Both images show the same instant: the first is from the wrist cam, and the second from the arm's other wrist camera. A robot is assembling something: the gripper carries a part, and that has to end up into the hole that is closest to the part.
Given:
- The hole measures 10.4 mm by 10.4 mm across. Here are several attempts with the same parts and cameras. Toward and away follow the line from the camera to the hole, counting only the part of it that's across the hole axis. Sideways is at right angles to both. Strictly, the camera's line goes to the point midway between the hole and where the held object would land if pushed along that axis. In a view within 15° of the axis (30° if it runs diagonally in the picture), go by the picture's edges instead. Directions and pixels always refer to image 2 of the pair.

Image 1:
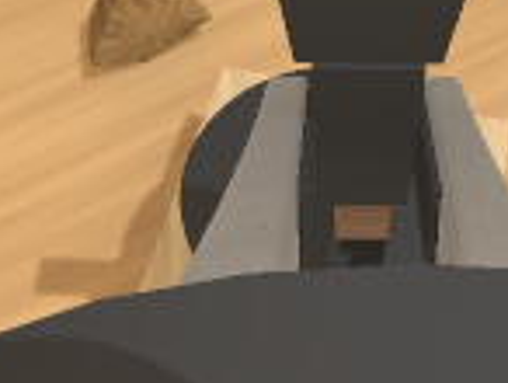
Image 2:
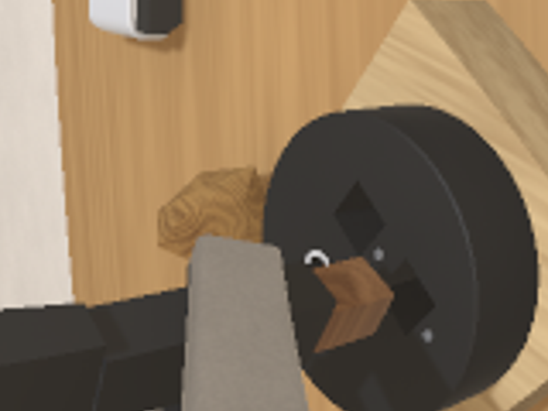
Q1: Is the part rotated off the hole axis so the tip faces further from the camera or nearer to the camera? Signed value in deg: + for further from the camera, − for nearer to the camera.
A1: 0
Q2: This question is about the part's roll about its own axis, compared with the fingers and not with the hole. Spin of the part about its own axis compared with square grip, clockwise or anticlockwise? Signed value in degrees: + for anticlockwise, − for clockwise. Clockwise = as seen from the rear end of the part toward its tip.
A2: 0
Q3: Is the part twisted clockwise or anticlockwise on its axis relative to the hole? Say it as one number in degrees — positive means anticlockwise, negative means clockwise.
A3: 13
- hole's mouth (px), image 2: [406, 297]
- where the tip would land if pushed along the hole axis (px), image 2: [397, 286]
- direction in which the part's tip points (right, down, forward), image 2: [0.86, -0.10, 0.51]

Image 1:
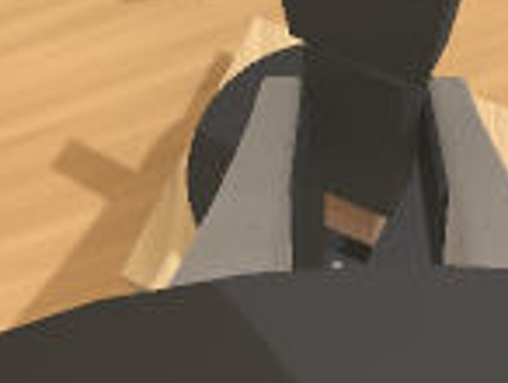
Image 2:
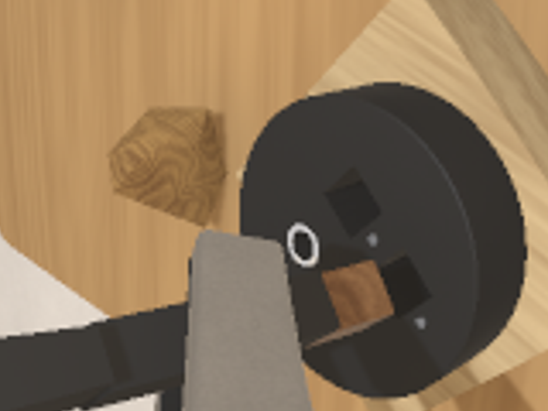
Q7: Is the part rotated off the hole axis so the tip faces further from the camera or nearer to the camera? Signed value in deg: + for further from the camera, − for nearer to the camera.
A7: -5
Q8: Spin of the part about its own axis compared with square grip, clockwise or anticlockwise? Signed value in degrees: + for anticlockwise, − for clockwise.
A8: -26
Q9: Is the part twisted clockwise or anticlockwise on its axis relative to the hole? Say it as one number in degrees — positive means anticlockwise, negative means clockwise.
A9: -4
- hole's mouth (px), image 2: [400, 284]
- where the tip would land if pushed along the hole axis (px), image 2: [403, 278]
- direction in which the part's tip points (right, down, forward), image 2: [0.86, -0.10, 0.51]
